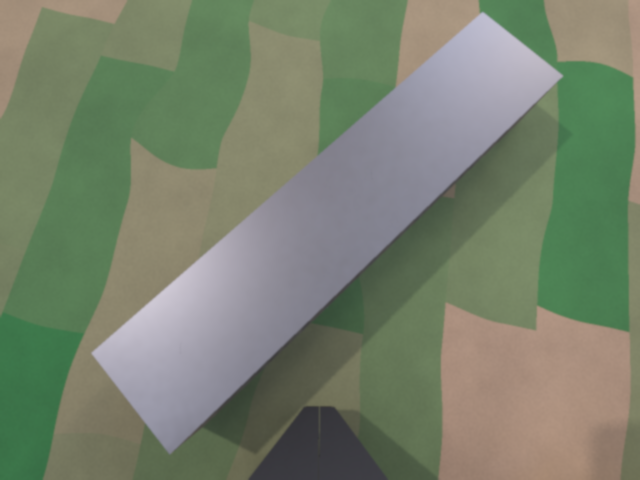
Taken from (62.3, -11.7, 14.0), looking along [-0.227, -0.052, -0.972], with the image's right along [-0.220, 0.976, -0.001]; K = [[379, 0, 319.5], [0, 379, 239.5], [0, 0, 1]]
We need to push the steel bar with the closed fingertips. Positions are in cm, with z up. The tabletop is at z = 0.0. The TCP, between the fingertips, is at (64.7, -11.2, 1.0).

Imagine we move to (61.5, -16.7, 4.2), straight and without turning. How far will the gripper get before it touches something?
About 2.1 cm
